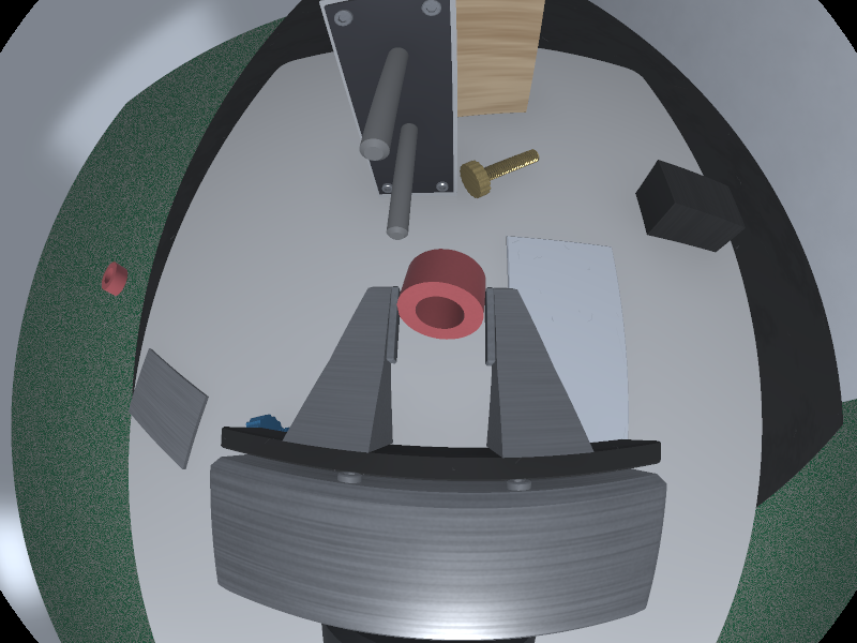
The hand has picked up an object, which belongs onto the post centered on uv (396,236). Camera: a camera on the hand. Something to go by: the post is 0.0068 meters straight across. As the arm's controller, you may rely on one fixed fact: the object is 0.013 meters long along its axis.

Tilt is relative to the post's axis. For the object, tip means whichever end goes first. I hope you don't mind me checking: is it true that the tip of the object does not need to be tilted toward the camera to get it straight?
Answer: No

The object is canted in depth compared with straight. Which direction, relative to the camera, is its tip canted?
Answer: Away from the camera

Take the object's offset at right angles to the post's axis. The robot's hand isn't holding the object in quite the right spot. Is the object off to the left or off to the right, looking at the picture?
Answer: It's off to the right.

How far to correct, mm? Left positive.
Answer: 15.6 mm

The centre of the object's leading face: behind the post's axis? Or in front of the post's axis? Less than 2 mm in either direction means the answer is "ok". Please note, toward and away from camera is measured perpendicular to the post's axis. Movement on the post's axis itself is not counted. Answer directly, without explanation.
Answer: ok

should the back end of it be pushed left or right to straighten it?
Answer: right

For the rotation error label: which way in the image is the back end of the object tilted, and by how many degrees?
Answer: Left, 9°

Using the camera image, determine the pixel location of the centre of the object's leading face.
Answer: (446, 279)

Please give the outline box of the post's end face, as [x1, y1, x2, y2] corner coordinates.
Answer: [390, 232, 403, 240]

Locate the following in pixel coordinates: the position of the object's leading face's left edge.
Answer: (407, 273)

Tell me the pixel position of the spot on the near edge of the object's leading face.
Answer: (452, 249)

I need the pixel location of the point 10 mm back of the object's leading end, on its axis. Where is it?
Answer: (441, 304)

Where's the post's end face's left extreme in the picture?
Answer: (390, 236)

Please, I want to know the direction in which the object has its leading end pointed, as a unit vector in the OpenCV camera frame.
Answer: [0.17, -0.77, 0.61]

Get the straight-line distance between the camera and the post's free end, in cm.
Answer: 9.8 cm

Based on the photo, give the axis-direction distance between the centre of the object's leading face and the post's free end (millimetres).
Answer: 13.4 mm

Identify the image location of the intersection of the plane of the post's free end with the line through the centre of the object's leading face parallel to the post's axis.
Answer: (446, 240)
